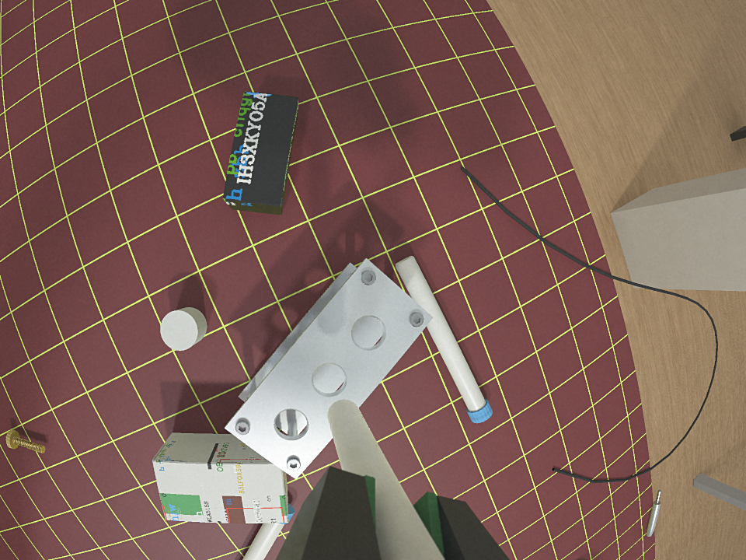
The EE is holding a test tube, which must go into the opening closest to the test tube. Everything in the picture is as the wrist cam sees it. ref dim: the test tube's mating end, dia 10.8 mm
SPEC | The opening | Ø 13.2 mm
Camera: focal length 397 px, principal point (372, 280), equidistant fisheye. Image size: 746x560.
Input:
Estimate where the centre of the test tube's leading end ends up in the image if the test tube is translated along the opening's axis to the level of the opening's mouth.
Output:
(333, 388)
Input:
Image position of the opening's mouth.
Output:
(329, 380)
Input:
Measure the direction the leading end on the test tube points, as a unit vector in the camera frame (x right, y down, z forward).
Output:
[-0.20, 0.00, 0.98]
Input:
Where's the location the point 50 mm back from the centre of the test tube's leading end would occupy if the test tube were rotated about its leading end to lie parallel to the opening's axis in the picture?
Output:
(373, 488)
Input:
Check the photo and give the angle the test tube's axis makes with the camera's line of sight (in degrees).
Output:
21°
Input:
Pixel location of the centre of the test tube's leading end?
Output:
(343, 413)
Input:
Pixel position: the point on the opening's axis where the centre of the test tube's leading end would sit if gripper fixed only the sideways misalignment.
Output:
(338, 403)
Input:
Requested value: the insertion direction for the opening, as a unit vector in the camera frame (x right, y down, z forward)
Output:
[-0.20, 0.00, 0.98]
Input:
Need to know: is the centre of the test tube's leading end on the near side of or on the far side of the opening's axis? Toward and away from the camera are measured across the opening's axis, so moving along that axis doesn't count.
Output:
far side
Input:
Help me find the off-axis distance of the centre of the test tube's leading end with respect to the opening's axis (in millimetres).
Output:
4.1 mm
